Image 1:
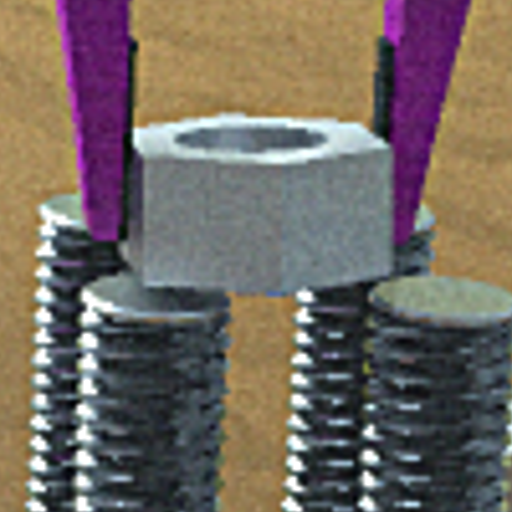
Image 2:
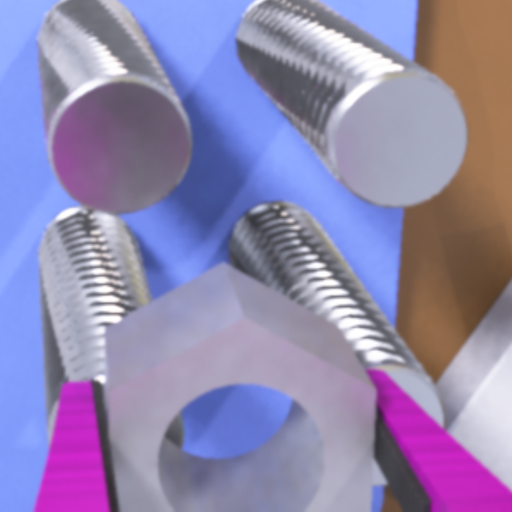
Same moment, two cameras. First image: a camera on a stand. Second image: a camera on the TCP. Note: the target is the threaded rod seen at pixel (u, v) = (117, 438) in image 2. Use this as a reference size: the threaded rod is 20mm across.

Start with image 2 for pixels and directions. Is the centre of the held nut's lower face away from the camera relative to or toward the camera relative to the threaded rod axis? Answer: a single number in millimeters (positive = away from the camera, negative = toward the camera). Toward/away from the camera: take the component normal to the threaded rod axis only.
-4

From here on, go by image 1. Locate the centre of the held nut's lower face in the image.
(253, 266)

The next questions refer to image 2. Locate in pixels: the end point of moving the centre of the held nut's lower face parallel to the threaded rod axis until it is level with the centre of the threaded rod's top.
(217, 383)

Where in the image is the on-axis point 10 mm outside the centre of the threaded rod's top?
(124, 486)

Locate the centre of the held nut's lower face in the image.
(219, 389)

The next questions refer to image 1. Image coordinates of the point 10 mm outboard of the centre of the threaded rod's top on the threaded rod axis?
(160, 217)

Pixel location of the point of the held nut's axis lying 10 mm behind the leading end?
(252, 191)

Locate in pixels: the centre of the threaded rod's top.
(157, 293)

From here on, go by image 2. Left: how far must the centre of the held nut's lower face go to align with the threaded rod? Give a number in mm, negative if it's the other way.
15

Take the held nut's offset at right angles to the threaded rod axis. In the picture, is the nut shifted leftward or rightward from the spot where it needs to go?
It's shifted rightward.

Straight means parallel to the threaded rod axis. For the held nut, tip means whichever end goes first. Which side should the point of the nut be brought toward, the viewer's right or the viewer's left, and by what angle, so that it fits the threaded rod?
The viewer's left, 2°

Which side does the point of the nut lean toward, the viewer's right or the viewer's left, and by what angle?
The viewer's right, 2°

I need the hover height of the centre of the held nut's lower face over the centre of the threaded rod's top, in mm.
1

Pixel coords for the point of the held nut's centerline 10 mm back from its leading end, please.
(231, 430)

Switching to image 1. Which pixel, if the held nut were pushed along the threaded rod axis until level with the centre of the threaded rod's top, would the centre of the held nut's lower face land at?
(252, 276)

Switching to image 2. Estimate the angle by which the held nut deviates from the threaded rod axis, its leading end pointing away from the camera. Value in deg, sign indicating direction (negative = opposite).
4

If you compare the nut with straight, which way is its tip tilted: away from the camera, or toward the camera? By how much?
Away from the camera, 4 degrees
